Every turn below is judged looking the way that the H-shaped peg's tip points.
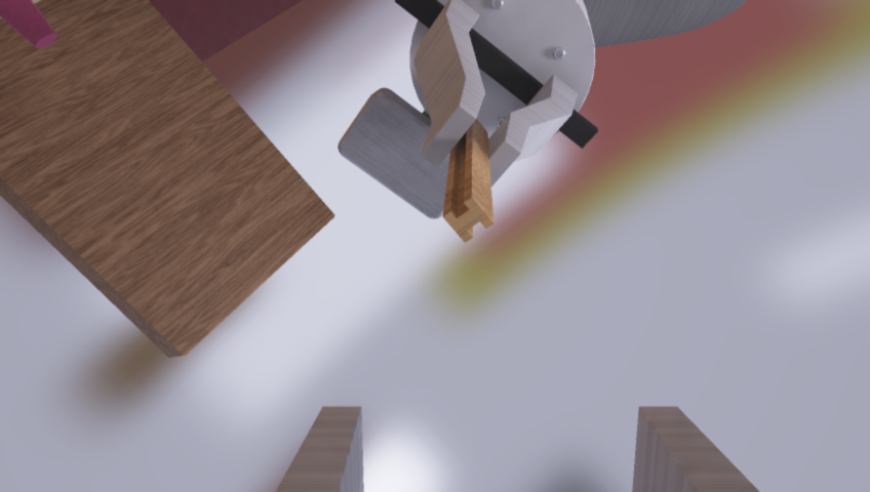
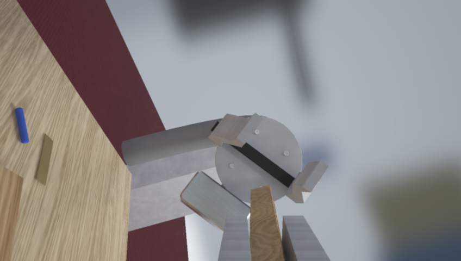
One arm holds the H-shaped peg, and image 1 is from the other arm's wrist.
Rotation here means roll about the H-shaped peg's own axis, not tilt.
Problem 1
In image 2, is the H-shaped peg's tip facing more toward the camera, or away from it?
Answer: away
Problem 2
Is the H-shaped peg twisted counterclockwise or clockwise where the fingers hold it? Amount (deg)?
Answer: 15° counterclockwise
